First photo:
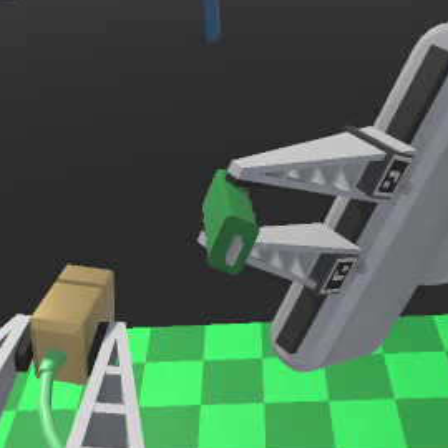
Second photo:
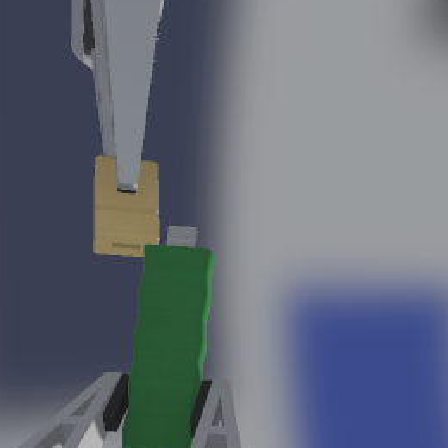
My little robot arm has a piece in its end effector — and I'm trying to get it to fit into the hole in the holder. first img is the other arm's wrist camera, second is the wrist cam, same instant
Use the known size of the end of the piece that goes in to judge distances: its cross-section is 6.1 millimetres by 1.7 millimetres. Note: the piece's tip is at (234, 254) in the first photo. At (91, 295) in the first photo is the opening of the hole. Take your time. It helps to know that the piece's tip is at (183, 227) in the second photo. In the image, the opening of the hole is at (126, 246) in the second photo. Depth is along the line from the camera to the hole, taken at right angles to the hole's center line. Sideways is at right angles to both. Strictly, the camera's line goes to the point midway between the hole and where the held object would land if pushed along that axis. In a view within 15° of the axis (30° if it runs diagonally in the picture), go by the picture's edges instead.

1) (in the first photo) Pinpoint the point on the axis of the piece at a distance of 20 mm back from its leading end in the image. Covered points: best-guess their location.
(229, 225)
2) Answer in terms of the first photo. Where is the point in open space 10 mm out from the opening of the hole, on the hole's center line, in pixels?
(103, 274)
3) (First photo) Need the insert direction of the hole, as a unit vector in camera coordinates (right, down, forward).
[-0.15, 0.52, -0.84]
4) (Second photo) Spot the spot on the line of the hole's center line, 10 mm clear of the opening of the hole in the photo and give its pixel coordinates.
(126, 281)
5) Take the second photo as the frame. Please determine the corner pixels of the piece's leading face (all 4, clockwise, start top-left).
(168, 225), (196, 227), (198, 230), (169, 228)
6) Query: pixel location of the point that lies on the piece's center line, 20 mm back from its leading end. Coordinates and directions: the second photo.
(173, 317)
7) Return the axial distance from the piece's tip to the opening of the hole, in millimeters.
12
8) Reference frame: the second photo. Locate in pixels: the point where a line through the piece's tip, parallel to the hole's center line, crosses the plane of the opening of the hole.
(181, 181)
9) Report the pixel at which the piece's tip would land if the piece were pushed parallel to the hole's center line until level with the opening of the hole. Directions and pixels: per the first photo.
(228, 279)
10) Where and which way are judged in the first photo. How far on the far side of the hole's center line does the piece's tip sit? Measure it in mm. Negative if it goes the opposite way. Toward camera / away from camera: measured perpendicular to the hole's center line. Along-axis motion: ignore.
-19
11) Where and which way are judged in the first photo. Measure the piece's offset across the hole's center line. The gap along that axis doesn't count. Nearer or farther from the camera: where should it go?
farther
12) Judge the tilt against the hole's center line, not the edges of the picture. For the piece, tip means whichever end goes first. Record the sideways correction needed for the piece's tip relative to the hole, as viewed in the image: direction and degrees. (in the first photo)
Left, 8°
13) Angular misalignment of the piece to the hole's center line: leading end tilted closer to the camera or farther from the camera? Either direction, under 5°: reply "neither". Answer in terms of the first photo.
Closer
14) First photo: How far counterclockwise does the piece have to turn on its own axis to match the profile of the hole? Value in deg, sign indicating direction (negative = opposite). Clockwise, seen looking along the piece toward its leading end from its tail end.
-19
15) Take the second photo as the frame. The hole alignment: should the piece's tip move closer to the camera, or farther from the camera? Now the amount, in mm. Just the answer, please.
31 mm farther
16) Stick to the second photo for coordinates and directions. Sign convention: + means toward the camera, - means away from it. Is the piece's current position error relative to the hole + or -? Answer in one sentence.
The error is +.
